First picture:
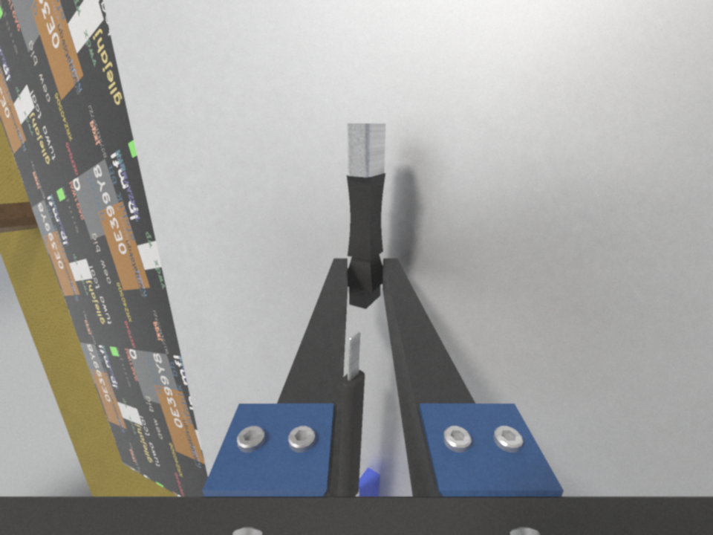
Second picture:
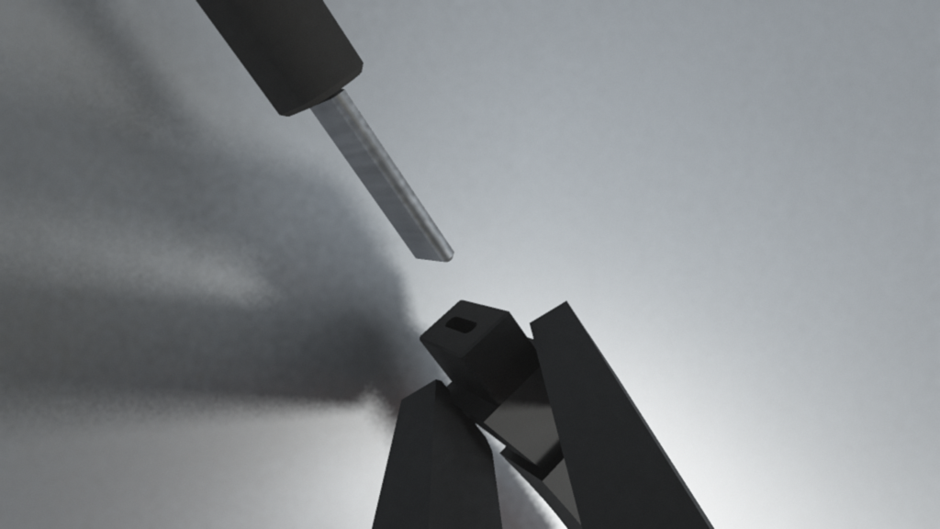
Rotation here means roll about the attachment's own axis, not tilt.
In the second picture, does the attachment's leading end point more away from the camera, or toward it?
Toward
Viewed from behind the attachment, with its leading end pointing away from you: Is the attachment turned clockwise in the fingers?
Yes
